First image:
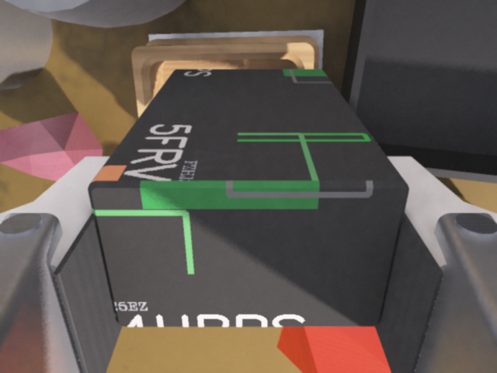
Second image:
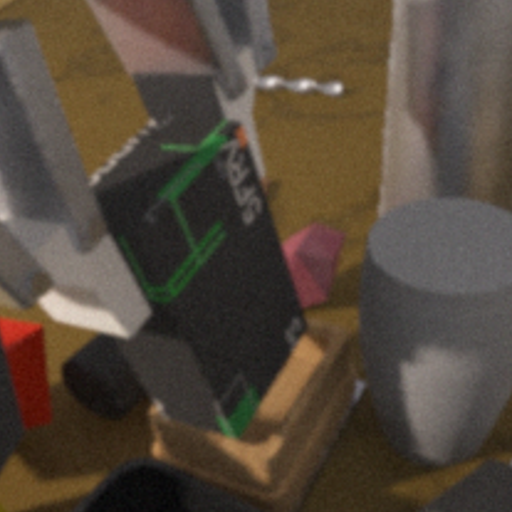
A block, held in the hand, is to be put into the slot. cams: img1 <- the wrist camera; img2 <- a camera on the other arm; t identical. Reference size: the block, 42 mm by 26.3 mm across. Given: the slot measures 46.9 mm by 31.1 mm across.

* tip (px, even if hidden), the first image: [248, 114]
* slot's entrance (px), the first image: [222, 112]
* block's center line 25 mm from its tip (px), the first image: [248, 148]
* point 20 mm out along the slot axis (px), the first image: [208, 125]
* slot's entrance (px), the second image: [254, 370]
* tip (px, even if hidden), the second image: [237, 370]
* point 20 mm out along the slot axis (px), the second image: [247, 320]
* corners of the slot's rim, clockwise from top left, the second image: [246, 310], [333, 334], [263, 443], [167, 409]
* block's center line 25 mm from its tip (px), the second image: [209, 307]
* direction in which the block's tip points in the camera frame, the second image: [0.22, 0.71, 0.67]
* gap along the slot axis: 8.9 mm
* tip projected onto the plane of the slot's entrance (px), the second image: [241, 392]
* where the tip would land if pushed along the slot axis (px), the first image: [252, 109]
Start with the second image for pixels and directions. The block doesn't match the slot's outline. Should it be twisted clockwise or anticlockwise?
anticlockwise
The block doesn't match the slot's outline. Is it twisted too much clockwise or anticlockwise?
clockwise
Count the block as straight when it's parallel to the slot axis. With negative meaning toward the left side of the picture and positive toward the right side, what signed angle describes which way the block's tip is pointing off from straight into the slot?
+11°
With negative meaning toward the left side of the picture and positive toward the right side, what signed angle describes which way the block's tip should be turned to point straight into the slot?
-11°
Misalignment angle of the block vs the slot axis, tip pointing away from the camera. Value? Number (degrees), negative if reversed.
+1
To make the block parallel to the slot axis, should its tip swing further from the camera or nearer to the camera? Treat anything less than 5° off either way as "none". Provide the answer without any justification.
none
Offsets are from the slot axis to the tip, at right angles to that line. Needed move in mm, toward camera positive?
-8.2 mm
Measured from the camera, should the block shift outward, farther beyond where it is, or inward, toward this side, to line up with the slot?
Outward
